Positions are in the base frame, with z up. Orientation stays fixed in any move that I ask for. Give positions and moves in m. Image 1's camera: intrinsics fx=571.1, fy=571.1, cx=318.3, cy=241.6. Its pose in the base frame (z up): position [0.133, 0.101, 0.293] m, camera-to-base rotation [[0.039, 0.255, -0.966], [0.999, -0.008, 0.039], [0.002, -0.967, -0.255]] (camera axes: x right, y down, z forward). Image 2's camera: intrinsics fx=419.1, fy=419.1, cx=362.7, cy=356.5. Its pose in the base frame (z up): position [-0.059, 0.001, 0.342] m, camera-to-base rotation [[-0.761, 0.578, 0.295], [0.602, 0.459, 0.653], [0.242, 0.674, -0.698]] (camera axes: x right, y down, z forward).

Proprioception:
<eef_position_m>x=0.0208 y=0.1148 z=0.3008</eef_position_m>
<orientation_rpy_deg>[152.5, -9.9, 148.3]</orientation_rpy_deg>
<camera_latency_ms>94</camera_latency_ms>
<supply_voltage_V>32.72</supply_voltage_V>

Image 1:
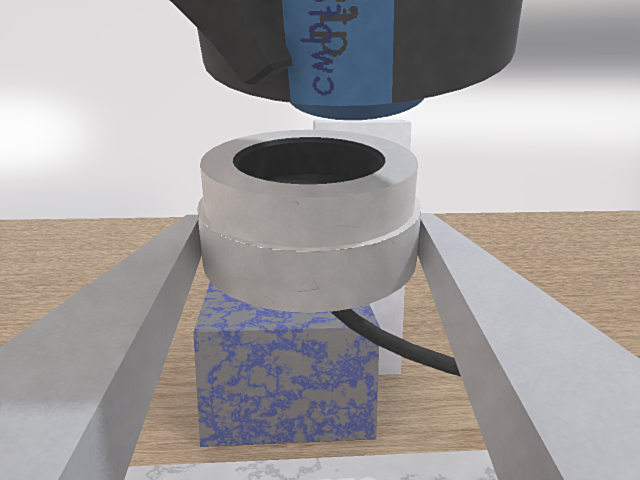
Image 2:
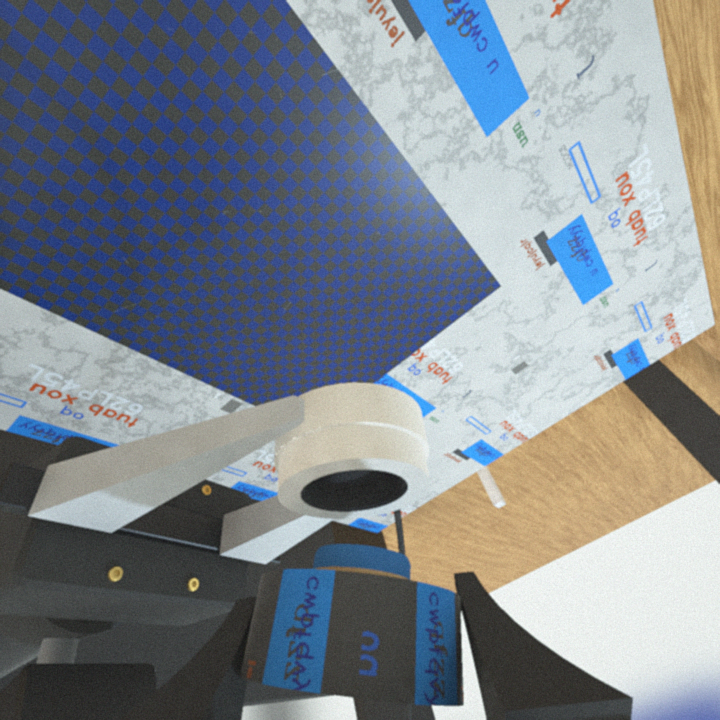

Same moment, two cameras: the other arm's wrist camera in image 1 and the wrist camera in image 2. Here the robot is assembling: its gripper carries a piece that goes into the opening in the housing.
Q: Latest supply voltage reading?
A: 32.72 V

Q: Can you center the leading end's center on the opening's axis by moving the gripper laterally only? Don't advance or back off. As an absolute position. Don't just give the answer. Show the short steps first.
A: Now at x=0.0208 y=0.1148 z=0.3008
Move by x=-0.0055 y=-0.0094 z=0.0010
x: 0.0208 - 0.0055 = 0.0153
y: 0.1148 - 0.0094 = 0.1054
z: 0.3008 + 0.0010 = 0.3018
So: x=0.0153 y=0.1054 z=0.3018

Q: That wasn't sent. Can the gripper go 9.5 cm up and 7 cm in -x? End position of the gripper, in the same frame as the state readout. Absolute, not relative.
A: x=-0.0492 y=0.1148 z=0.3958
